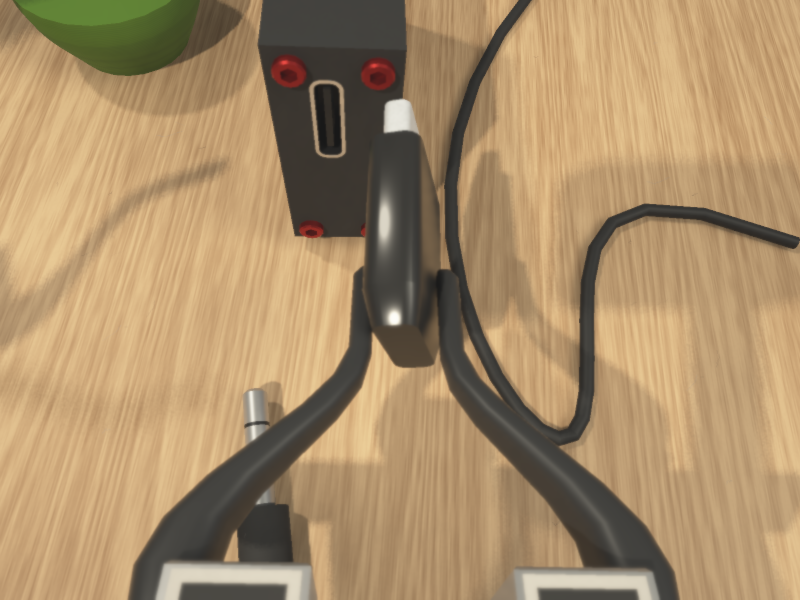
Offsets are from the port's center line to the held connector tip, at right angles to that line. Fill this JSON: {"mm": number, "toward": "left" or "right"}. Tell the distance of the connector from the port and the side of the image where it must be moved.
{"mm": 17.2, "toward": "left"}

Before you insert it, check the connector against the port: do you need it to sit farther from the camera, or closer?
Farther

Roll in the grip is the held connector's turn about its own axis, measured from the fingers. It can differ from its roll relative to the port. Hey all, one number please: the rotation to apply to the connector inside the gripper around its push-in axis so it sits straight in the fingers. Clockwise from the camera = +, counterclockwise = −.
15.4°

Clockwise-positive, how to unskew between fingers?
+15.4°

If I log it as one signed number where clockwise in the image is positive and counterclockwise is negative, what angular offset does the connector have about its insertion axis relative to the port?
-15.4°

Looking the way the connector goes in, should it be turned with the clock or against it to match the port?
With it

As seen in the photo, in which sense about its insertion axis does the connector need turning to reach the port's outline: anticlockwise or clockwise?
clockwise

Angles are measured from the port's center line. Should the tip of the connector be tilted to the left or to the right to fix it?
The tip should be tilted to the left.
